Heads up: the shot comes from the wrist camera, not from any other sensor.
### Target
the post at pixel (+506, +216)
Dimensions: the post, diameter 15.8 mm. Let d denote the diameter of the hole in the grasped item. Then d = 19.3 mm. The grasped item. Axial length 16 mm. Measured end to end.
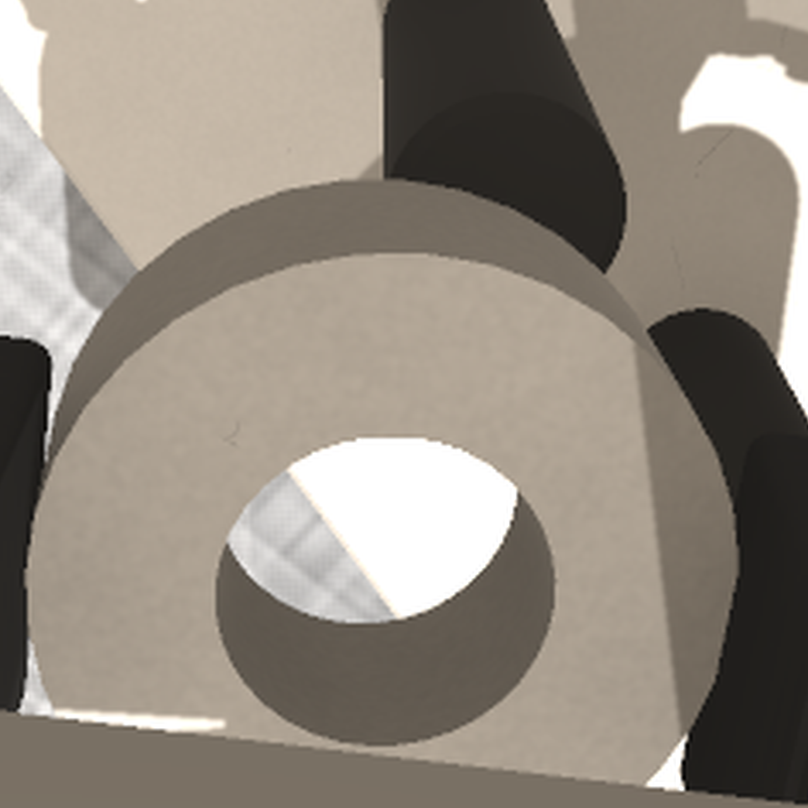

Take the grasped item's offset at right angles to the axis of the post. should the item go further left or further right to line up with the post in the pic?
further right

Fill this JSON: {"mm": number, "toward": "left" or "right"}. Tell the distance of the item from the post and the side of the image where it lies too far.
{"mm": 10, "toward": "left"}

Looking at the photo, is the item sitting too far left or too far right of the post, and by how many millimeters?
Too far left, 10 mm

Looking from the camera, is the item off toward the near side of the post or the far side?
Far side

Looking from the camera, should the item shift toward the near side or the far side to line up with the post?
Near side

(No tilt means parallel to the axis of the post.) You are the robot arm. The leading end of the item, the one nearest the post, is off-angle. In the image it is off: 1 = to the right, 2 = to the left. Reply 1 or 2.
2

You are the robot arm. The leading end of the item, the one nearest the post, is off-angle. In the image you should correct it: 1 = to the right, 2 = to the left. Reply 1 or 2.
1

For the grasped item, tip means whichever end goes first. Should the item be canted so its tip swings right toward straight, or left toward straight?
Right
